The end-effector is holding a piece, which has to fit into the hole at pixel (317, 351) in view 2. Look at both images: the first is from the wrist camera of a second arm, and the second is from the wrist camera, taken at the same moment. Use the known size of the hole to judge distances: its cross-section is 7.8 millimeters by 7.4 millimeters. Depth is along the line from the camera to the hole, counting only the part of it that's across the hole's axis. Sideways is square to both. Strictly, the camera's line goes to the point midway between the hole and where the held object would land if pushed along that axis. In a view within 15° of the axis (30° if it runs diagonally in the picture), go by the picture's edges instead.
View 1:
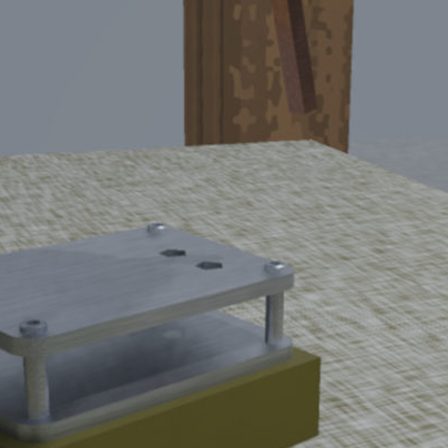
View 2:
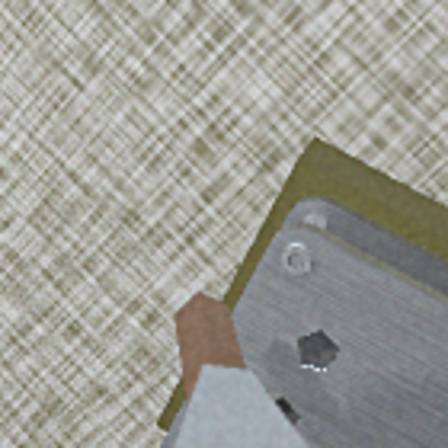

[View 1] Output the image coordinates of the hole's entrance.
[209, 265]
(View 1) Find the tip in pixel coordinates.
[302, 108]
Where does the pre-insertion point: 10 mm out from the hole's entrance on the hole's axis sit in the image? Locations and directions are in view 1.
[209, 229]
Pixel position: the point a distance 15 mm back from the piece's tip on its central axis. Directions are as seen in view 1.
[294, 55]
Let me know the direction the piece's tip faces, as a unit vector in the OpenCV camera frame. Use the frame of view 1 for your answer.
[0.06, 0.80, 0.59]
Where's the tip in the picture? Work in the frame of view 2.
[202, 317]
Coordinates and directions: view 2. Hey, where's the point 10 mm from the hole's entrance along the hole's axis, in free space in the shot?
[309, 373]
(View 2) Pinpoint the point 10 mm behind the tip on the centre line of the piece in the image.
[209, 350]
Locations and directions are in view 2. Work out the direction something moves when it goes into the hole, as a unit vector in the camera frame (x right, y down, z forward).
[0.26, -0.24, 0.94]
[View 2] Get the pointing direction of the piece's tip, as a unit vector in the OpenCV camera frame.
[-0.08, -0.30, 0.95]
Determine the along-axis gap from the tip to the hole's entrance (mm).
43
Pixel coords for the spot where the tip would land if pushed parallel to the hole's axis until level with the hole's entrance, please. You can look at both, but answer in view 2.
[262, 230]
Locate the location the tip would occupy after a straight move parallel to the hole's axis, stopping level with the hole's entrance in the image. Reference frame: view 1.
[299, 265]
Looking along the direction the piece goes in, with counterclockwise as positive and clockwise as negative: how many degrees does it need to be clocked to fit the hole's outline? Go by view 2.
-16°
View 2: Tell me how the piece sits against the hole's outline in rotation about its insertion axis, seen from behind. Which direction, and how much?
Counterclockwise, 16 degrees
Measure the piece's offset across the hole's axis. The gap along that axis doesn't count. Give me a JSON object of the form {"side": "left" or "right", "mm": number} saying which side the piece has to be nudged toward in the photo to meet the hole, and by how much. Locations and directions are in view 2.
{"side": "right", "mm": 18}
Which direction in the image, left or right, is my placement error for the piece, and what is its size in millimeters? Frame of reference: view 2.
Left, 18 mm
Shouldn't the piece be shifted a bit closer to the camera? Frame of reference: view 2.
No
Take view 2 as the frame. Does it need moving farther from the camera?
Yes.
